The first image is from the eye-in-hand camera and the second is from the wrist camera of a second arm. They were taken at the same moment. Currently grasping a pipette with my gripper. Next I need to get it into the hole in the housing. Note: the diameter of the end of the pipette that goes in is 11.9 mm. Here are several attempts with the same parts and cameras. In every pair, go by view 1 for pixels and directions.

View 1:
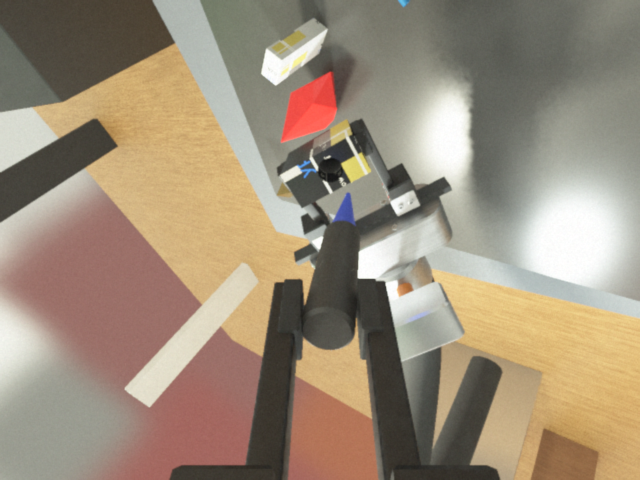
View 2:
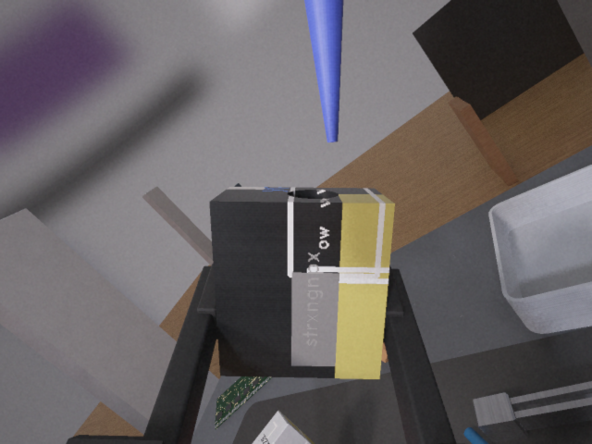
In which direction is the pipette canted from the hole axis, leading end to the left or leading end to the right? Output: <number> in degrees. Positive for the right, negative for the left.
6.2
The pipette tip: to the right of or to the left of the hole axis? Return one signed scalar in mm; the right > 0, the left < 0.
8
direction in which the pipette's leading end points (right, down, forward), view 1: [0.12, -0.46, 0.88]

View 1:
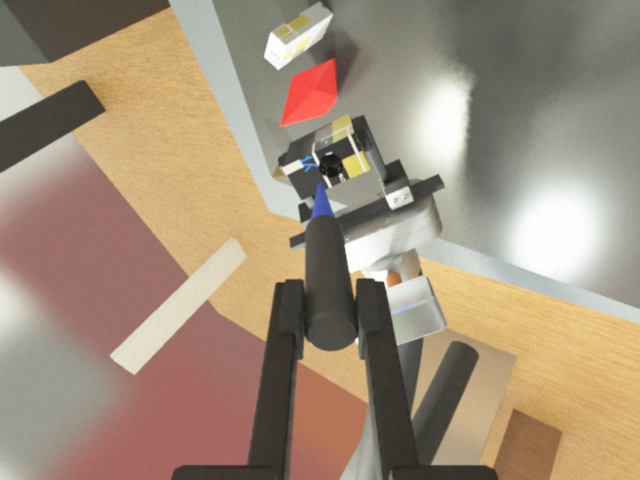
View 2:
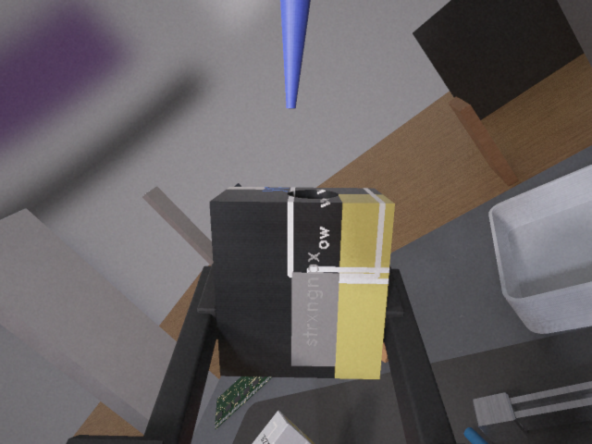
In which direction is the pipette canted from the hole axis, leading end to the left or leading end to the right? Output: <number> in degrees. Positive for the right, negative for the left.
-2.4
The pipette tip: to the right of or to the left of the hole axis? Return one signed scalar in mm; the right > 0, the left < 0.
-6
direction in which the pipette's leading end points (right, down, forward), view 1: [-0.03, -0.51, 0.86]

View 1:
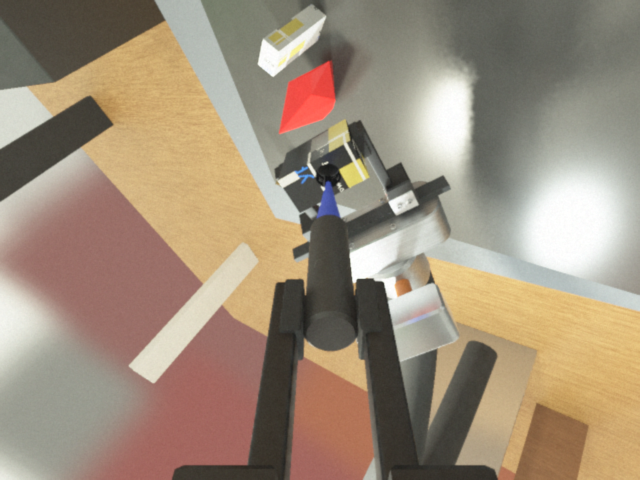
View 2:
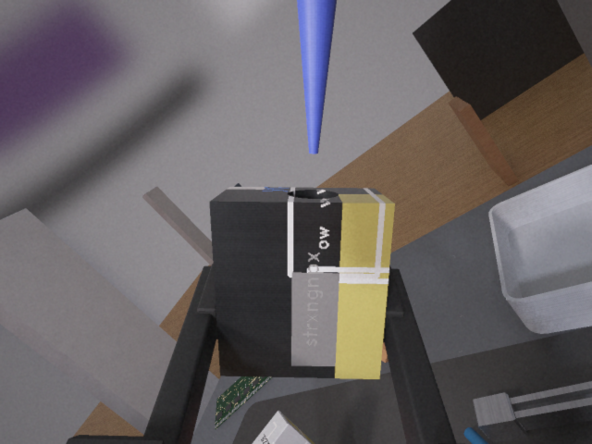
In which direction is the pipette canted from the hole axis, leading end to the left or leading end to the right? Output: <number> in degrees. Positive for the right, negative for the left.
0.0
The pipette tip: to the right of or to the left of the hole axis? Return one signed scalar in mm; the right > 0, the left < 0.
0
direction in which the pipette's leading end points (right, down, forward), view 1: [0.01, -0.52, 0.86]

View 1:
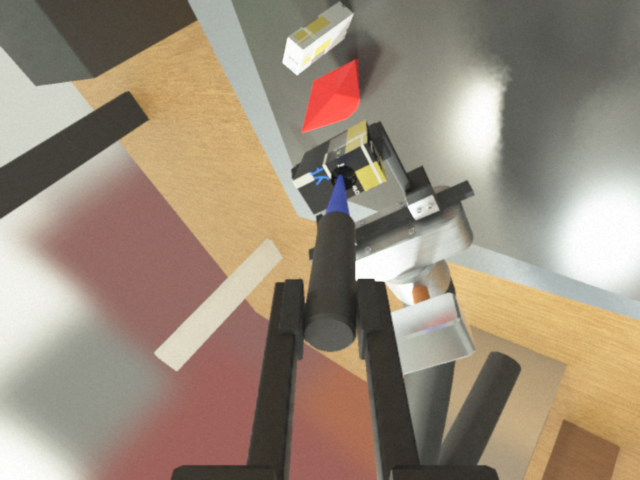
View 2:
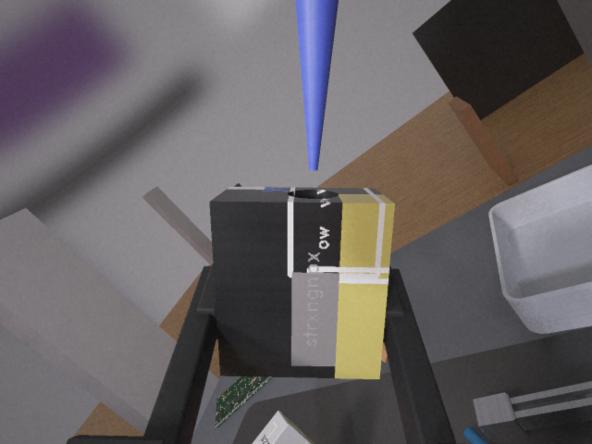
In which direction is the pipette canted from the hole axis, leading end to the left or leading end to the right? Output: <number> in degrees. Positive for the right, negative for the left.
-1.2
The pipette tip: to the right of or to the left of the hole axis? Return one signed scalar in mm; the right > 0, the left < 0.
-2
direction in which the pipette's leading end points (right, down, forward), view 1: [0.08, -0.55, 0.83]
